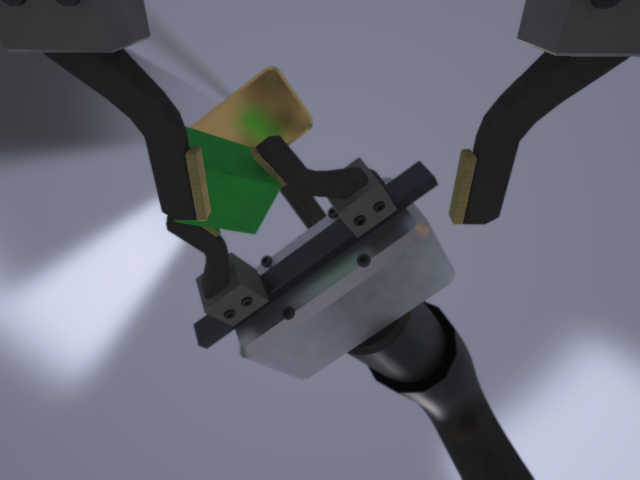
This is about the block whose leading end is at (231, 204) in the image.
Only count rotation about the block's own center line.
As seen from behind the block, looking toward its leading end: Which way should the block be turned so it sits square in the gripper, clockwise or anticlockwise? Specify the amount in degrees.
25° anticlockwise
